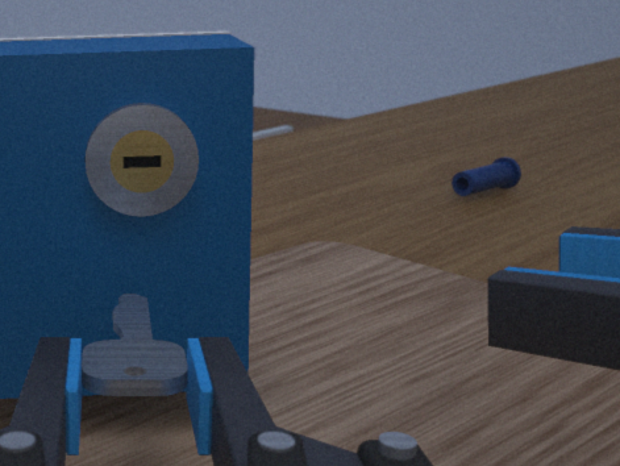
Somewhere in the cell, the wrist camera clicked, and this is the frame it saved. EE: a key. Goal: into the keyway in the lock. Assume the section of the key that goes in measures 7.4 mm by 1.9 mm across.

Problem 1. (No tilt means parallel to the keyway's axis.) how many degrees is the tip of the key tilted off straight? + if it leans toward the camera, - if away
-3°
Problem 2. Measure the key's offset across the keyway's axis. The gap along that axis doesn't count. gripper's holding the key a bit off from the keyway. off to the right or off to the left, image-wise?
to the left
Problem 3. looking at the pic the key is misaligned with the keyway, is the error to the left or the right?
to the left
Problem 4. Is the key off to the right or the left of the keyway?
It's off to the left.
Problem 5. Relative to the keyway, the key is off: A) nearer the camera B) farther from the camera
B
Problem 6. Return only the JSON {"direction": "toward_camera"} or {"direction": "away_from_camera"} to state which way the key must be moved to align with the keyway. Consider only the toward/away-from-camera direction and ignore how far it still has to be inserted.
{"direction": "toward_camera"}
